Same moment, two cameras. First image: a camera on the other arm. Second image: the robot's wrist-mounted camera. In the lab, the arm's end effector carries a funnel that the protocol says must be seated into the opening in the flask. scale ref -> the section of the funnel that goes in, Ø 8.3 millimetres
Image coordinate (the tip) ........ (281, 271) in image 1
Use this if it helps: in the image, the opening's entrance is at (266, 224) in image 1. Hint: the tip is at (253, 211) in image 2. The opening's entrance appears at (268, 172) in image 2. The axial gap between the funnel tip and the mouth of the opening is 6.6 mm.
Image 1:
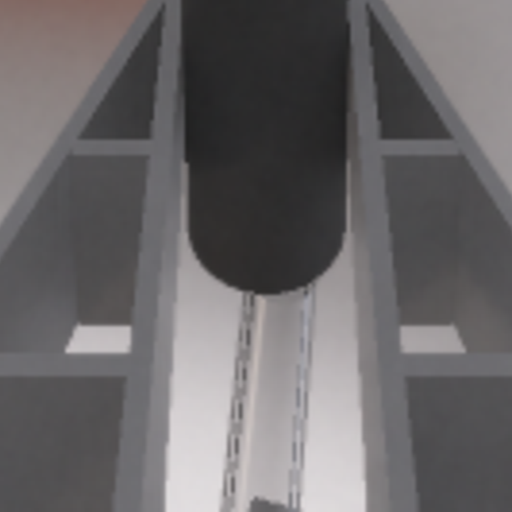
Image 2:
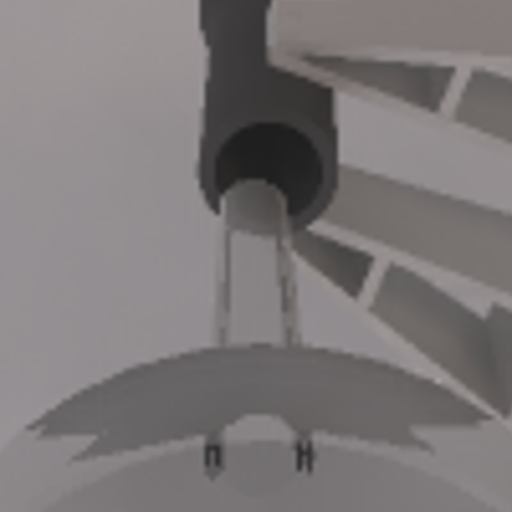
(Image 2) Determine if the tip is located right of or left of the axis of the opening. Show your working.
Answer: Tip at (253, 211), opening at (268, 172)
Gap along the axis ≈ 6.6 mm
Pushed straight in, it lands at (254, 180)
Its miss has a component of 13.7 px left
Scale that way ≈ 10.07 px/mm
Offset = 13.7 / 10.07 = 1.4 mm
Answer: Left
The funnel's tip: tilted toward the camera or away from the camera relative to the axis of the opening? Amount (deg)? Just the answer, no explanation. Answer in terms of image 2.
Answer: Away, 4°
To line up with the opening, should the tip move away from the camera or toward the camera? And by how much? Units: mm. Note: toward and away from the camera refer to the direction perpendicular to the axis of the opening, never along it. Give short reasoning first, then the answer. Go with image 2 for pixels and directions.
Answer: Image 2: tip at (253, 211), opening at (268, 172)
Image 1: tip at (281, 271), opening at (266, 224)
Let g be the gap along the axis, d the offset away from image 2's camera, and s the offset to the right in image 2
s ≈ -1.4 mm
In image 2 it looks 3.7 mm out along the axis: 0.44 g + 0.9 d + 0.01 s = 3.7
In image 1 it looks 3.7 mm out along the axis: 0.67 g + 0.25 d + 0.7 s = 3.7
Solving: g = 6.7 mm, d = 0.9 mm
Answer: Toward, 0.9 mm
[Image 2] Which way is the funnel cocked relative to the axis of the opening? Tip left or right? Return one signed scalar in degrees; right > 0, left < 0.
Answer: -1
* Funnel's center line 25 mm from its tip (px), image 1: (263, 471)
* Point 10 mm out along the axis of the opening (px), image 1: (267, 309)
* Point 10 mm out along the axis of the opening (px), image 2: (267, 220)
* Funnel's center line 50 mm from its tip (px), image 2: (260, 490)
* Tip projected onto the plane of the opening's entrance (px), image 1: (281, 214)
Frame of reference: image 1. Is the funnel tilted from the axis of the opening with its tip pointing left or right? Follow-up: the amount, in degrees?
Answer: Right, 4°
